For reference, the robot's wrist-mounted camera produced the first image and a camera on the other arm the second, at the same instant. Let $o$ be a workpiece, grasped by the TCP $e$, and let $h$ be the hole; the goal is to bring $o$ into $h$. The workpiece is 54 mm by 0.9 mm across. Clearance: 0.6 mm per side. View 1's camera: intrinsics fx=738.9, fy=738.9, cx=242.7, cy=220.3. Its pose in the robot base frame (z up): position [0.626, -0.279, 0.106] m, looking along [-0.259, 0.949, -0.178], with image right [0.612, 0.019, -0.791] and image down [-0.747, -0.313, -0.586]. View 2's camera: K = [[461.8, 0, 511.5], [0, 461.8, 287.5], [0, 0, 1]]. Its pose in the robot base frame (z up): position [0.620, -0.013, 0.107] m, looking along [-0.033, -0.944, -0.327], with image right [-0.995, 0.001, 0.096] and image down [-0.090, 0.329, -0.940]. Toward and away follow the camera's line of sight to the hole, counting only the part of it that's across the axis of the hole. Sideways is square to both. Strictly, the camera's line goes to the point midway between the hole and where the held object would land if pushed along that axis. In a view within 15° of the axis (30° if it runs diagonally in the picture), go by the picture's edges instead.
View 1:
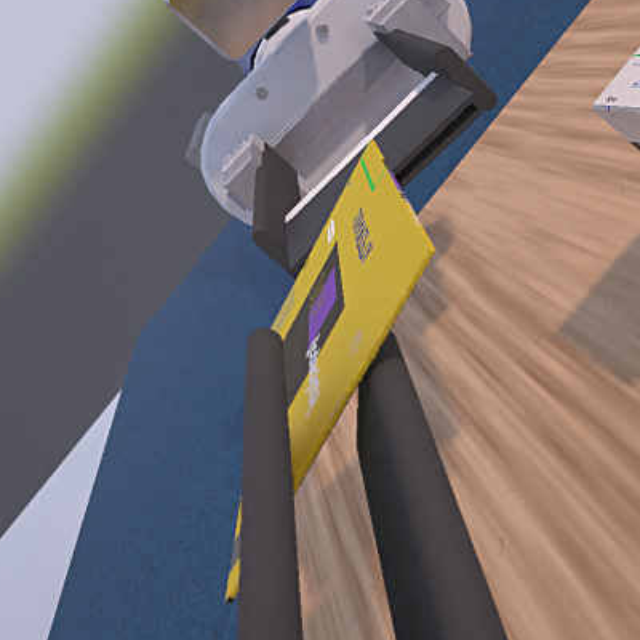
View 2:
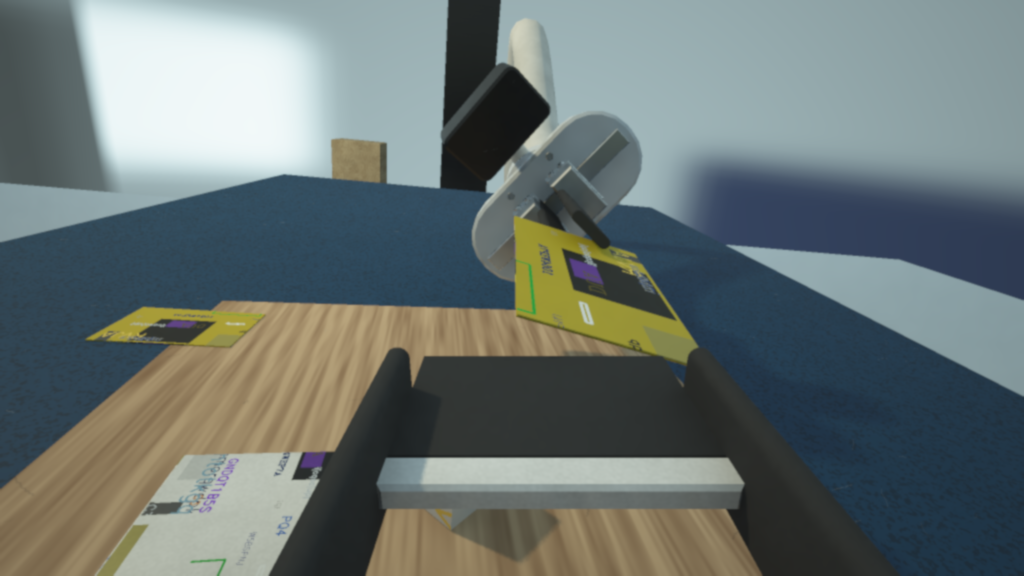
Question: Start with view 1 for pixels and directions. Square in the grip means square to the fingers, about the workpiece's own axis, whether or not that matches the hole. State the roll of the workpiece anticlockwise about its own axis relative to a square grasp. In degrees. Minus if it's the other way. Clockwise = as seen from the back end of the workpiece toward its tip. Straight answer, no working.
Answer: -26
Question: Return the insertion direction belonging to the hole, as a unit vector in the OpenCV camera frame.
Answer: [0.03, -0.30, 0.95]
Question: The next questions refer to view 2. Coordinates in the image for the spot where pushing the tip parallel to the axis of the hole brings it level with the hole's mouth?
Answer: (622, 352)
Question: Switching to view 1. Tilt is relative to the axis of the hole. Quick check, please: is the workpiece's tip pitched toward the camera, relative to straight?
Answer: No
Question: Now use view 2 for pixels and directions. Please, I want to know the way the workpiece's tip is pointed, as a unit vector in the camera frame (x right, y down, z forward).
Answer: [0.00, 0.42, -0.91]
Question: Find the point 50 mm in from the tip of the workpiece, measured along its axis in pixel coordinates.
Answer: (588, 268)
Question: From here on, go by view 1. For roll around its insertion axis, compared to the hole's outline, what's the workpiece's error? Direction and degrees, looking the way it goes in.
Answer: Counterclockwise 18°
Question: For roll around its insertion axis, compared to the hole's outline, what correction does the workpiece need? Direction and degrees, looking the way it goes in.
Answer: Clockwise 18°
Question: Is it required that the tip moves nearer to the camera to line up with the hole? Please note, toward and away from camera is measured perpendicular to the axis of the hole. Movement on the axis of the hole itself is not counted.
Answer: Yes
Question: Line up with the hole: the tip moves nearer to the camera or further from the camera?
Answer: Nearer
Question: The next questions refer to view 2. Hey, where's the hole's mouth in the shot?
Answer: (543, 365)
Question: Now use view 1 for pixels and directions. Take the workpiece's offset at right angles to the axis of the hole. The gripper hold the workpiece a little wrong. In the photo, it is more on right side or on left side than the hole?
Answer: Left side
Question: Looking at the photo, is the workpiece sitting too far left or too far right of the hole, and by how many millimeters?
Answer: Too far left, 18.7 mm
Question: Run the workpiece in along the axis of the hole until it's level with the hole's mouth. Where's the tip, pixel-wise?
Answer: (316, 237)
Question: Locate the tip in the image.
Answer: (317, 243)
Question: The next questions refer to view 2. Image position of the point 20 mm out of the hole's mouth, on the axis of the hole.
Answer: (538, 330)
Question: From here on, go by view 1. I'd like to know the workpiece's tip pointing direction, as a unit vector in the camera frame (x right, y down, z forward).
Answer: [0.09, -0.25, 0.96]
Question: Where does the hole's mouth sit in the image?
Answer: (385, 191)
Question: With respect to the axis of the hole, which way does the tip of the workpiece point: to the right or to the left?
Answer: Right
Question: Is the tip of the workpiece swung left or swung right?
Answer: It's swung right.
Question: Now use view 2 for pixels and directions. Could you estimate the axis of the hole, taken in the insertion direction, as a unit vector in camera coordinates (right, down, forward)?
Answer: [0.00, 0.34, -0.94]
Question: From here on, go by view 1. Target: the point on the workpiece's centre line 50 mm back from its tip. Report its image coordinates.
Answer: (319, 326)
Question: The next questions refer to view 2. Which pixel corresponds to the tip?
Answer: (618, 345)
